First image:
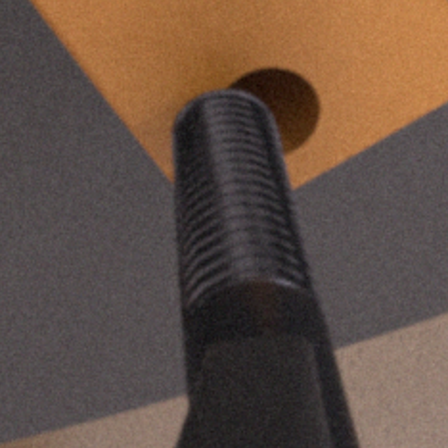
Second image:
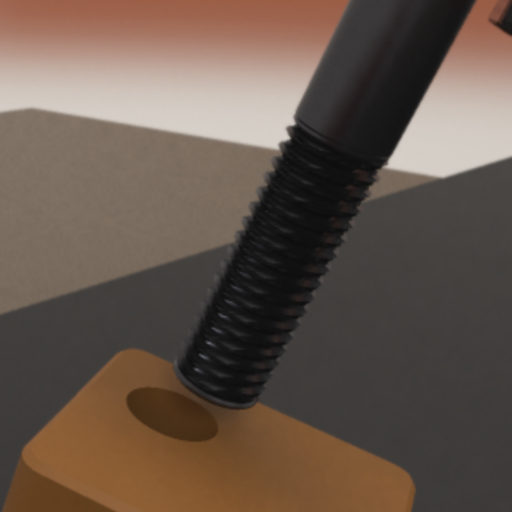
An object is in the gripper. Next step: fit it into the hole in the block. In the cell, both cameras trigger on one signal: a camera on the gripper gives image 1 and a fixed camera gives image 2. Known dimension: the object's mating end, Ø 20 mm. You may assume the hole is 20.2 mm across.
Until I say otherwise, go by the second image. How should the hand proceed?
Swing the object's back end 4° to the left, pivoting on its tip. Shift the object 6 mm to the left and 7 mm nearer to the camera. Then slide it straight in.
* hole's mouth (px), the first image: [268, 114]
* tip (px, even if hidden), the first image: [224, 134]
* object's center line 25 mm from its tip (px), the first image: [235, 208]
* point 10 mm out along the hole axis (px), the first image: [276, 142]
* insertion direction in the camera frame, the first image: [-0.22, -0.47, 0.85]
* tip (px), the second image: [213, 384]
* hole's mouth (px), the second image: [172, 413]
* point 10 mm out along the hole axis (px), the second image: [188, 373]
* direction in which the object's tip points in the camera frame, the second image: [-0.34, 0.79, 0.51]
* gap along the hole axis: 6 mm
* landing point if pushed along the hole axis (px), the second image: [203, 409]
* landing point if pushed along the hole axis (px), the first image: [220, 116]

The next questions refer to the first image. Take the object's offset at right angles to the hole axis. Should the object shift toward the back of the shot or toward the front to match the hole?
Toward the back

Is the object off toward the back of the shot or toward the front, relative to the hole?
Toward the front
